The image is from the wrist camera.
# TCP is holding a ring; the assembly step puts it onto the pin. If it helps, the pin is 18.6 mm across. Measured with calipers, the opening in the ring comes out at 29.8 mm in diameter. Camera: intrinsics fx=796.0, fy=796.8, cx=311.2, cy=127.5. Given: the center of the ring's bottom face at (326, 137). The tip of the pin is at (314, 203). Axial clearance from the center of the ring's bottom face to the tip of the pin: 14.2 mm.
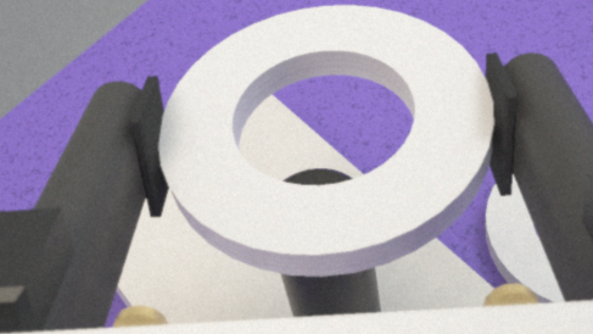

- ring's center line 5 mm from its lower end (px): (323, 116)
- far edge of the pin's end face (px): (308, 170)
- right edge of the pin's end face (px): (358, 195)
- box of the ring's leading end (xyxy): [169, 30, 491, 276]
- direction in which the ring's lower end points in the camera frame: [0.13, 0.67, 0.73]
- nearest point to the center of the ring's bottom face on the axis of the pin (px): (303, 152)
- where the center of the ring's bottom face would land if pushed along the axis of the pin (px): (336, 189)
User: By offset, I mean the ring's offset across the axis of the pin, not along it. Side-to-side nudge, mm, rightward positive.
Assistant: -4.3 mm
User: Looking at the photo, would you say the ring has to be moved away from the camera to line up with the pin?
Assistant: No
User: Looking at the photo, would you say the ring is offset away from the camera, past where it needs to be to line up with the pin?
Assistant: Yes
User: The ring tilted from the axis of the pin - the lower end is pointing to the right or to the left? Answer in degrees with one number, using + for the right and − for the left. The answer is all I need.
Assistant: 0
